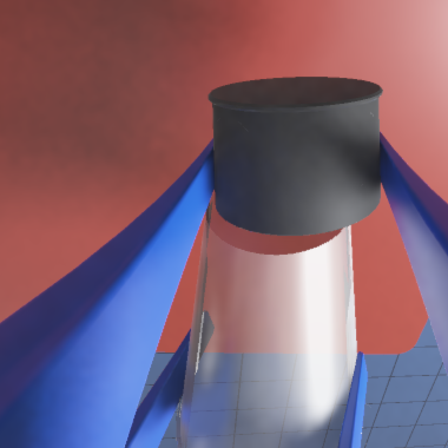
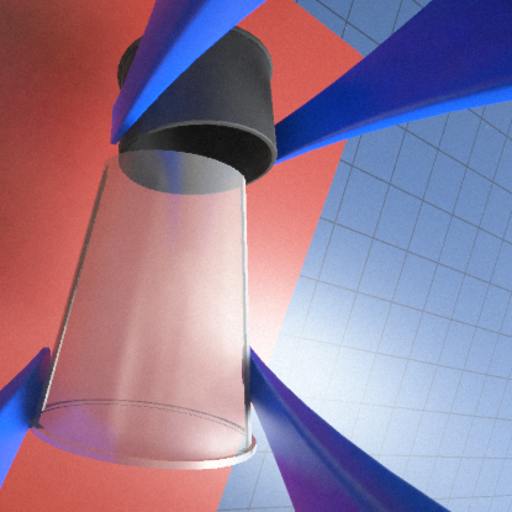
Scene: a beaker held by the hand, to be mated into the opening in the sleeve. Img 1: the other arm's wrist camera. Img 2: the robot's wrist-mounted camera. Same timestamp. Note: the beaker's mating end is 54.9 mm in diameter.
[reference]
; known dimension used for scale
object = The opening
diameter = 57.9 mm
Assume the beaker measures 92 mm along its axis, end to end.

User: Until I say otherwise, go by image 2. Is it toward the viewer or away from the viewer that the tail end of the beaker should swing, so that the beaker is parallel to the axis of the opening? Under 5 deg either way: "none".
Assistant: Toward
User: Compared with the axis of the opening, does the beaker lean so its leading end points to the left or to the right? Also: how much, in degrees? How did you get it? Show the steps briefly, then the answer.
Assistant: Leading end at [174, 178]
50 mm back along its center line: [158, 307]
If it were straight, that would be at [176, 306]
The difference has a component of 18.2 px to the left
At about 2.77 px/mm, that's 18.2 / 2.77 = 6.6 mm
Its tail end leans asin(6.6 / 50) = 8° that way, so its leading end points to the right
So: Right, 8 deg
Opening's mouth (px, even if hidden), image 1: [298, 194]
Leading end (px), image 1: [279, 204]
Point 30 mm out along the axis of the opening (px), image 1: [300, 272]
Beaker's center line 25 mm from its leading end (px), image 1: [277, 261]
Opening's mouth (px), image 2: [197, 164]
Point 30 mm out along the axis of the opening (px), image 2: [199, 237]
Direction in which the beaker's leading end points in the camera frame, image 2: [0.12, -0.98, 0.19]
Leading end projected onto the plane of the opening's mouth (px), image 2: [174, 165]
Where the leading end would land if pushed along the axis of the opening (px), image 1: [278, 190]
